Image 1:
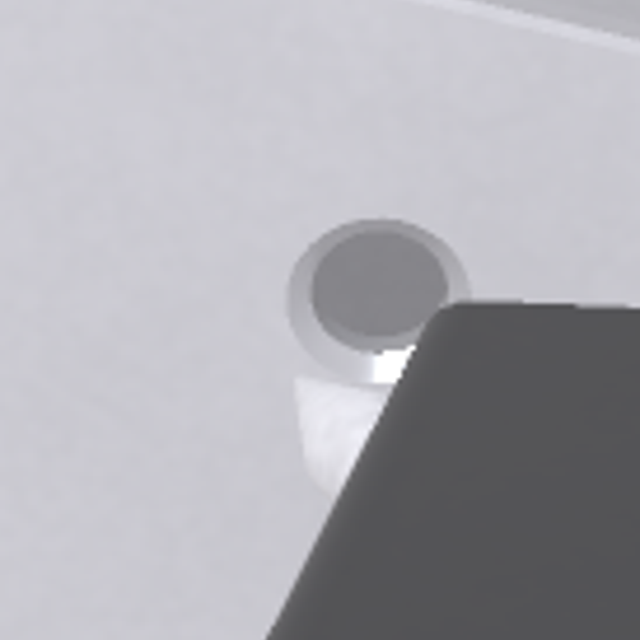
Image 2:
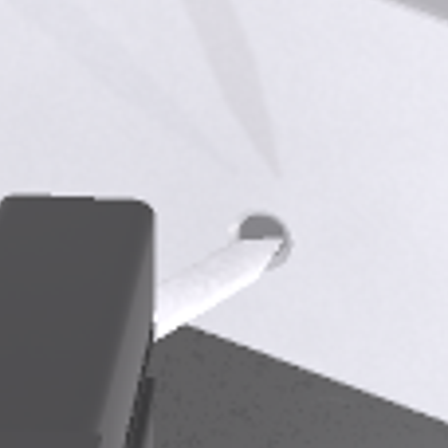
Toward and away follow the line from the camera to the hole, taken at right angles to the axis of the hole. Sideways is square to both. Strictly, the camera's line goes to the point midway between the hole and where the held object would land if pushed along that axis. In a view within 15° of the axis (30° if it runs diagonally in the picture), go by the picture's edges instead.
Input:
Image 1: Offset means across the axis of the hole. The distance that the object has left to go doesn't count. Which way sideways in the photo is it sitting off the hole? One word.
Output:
left

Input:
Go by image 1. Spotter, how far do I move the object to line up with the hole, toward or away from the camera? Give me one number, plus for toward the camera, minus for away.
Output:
+2.0 mm

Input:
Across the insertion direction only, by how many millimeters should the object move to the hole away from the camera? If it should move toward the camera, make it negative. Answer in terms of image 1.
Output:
-2.0 mm

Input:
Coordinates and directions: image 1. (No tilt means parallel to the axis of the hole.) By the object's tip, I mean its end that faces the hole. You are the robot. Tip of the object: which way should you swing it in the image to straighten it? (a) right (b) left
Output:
a

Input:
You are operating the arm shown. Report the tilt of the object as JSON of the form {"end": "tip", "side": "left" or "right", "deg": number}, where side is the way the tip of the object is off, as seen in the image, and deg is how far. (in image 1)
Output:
{"end": "tip", "side": "left", "deg": 22}
